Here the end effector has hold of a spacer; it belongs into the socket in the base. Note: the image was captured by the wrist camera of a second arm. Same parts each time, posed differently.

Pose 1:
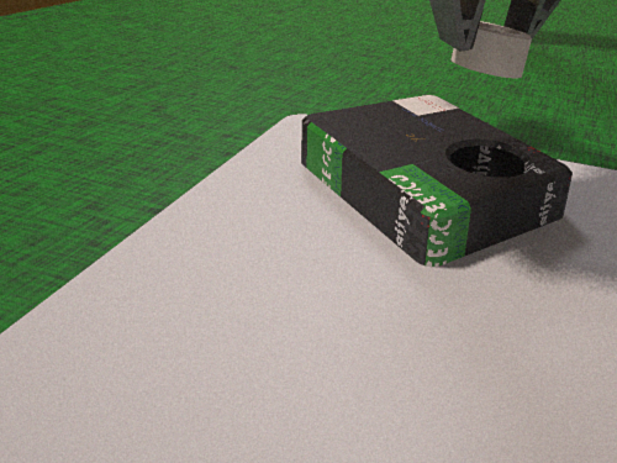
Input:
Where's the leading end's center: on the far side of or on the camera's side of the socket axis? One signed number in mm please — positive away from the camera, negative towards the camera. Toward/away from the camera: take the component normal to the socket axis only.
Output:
4.3
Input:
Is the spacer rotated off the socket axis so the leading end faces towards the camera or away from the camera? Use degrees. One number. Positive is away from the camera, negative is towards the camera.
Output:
-7
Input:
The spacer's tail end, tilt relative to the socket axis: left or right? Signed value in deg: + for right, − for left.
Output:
6

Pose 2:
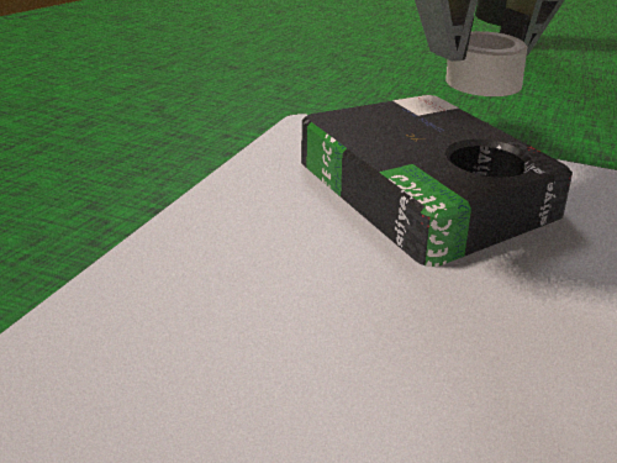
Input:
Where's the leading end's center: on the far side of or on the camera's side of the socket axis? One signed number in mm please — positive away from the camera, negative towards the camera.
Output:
-7.8
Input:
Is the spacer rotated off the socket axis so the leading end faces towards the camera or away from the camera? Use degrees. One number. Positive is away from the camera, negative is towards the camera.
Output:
2
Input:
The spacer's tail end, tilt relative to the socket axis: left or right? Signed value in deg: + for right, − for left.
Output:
-2

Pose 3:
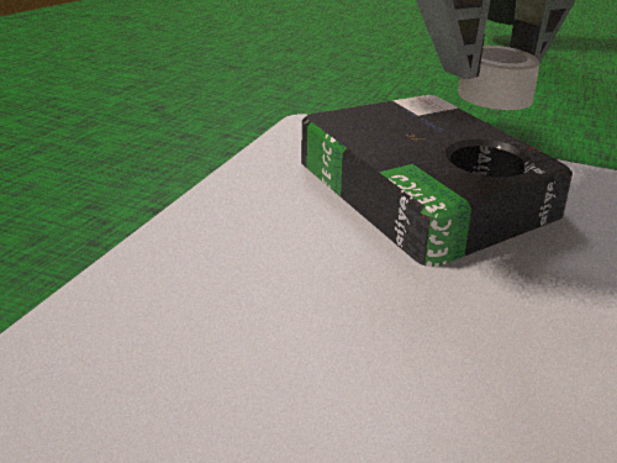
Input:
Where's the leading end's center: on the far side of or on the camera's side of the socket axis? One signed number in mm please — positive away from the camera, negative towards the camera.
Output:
-7.2
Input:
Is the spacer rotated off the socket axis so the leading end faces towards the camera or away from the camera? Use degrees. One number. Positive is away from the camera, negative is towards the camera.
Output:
0
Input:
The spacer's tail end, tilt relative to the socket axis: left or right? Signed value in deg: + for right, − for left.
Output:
0

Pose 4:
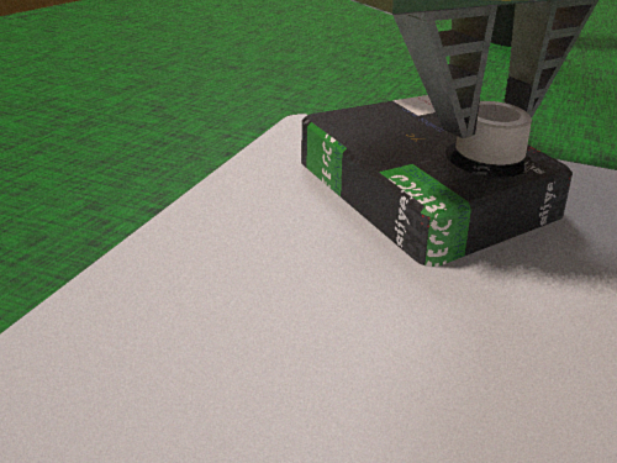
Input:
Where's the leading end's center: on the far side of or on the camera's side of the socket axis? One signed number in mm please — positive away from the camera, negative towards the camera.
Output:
-0.9
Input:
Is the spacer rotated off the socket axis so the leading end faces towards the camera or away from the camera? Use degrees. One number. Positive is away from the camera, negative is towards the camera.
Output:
0
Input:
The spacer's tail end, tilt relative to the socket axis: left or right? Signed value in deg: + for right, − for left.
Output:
0

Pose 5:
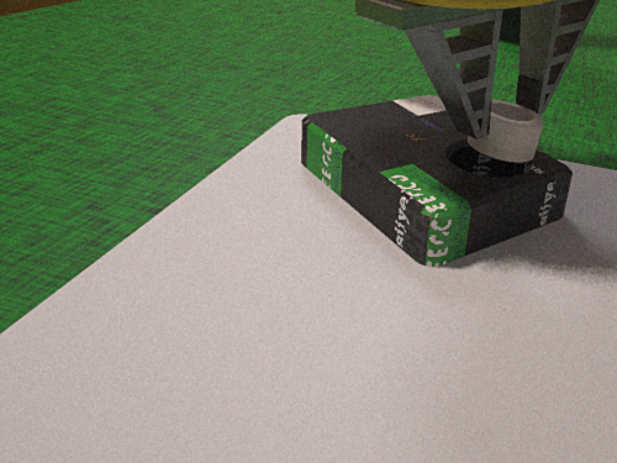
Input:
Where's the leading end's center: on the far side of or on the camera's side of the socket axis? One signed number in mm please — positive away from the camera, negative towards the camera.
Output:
5.2
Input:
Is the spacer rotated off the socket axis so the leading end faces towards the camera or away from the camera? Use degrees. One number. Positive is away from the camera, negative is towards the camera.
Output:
-3
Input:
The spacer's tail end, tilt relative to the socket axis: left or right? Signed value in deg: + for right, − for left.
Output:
6

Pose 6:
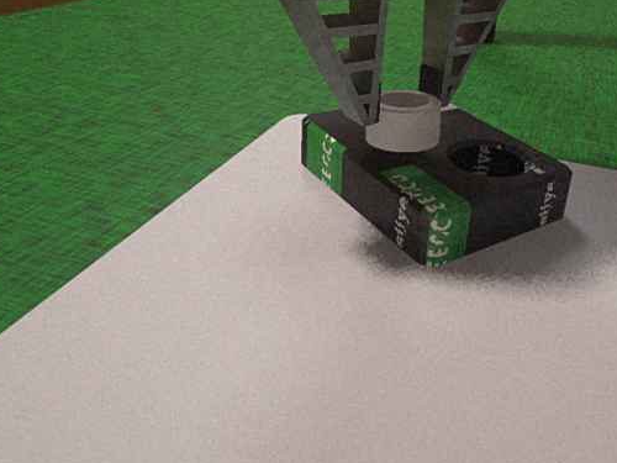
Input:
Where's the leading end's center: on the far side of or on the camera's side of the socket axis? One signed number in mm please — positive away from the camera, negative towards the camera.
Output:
-7.2
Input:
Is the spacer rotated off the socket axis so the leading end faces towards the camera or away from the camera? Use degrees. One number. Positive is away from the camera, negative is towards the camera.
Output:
-3
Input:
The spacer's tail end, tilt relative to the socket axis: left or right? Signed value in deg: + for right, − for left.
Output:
-3

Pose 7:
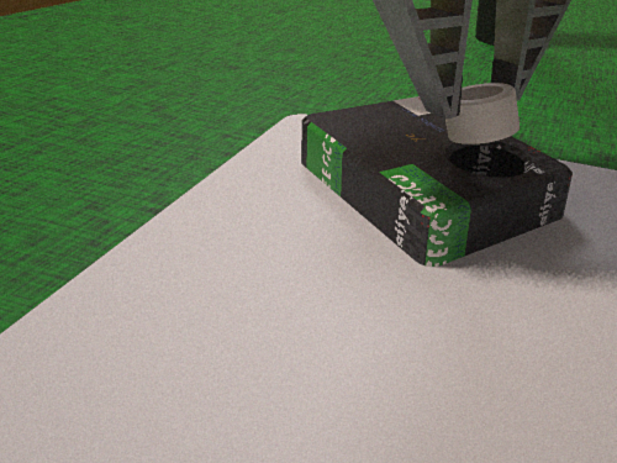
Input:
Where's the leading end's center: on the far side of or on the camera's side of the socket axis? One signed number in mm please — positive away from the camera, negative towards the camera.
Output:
-3.8
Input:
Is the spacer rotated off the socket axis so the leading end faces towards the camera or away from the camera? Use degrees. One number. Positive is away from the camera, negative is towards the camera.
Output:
-3
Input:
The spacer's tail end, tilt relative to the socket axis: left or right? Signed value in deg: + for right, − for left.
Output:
-15

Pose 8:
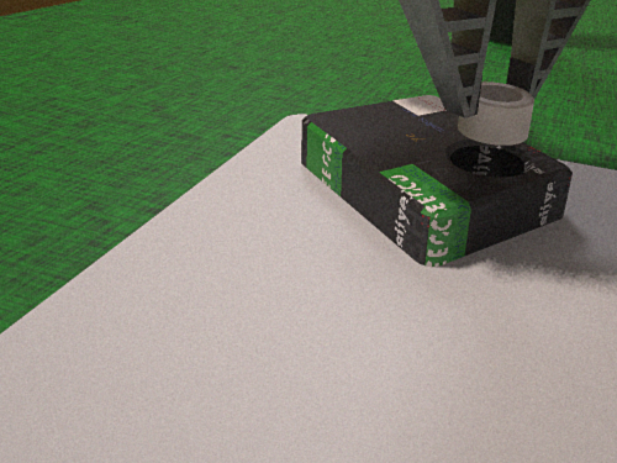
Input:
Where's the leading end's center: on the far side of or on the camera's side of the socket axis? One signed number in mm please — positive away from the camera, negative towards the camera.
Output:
0.0
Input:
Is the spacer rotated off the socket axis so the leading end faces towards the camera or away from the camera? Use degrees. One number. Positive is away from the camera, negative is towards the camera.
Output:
0
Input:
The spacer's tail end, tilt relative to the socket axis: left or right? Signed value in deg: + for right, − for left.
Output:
0
